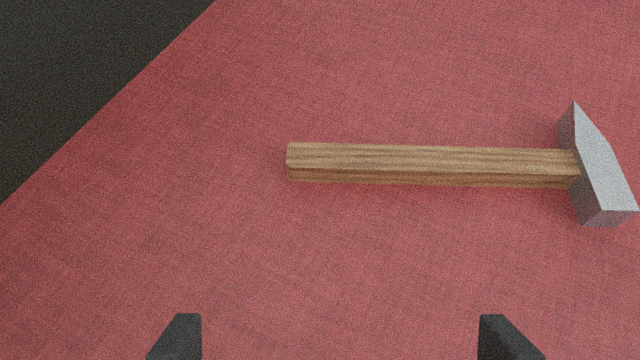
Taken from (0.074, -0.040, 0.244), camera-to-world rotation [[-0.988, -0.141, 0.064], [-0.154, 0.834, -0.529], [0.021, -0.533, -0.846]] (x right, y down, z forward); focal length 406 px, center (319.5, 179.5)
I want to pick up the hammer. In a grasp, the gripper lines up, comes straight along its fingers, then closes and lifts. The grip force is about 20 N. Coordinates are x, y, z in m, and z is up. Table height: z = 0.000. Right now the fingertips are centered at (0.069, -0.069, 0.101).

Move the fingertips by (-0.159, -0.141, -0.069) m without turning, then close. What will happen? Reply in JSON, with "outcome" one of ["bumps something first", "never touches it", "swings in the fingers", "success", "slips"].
{"outcome": "never touches it"}

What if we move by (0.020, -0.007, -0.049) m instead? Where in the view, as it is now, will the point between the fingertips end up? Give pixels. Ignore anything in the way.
(290, 336)

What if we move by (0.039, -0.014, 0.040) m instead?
(216, 230)

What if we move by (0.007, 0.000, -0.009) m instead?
(318, 338)
